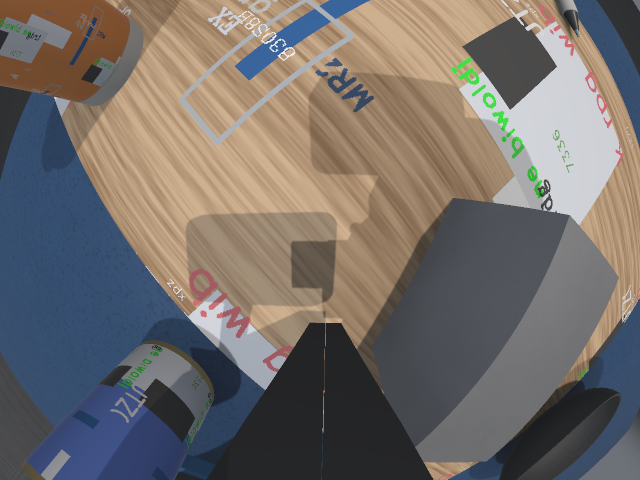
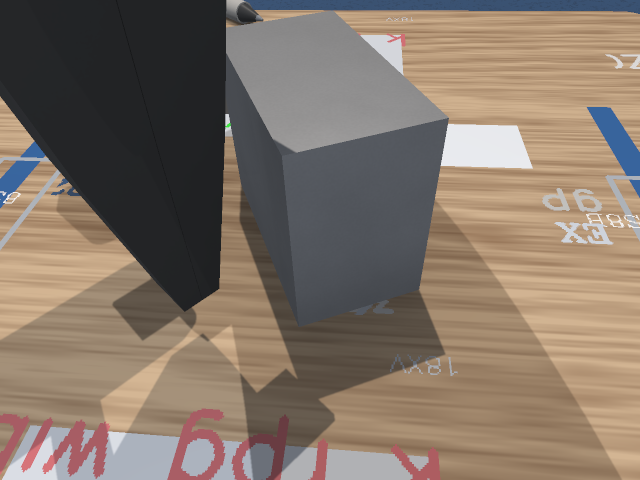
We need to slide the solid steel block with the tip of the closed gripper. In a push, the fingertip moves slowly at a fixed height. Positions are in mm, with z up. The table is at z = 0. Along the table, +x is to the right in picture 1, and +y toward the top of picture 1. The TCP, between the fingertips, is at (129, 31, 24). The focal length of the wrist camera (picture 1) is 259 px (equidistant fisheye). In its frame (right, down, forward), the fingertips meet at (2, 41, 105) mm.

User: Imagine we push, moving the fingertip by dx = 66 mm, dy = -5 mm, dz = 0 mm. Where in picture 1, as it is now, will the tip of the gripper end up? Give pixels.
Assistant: (463, 337)

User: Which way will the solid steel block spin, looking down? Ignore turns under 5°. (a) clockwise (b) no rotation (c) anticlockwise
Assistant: c

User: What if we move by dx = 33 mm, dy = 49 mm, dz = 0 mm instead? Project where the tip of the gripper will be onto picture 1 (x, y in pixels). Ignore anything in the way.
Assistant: (412, 223)

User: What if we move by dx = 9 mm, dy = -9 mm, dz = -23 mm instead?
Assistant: (342, 327)

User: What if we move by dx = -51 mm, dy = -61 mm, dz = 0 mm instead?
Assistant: (233, 417)

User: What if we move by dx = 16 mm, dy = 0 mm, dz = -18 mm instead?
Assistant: (357, 317)

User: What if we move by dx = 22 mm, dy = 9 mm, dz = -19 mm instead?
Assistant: (371, 300)
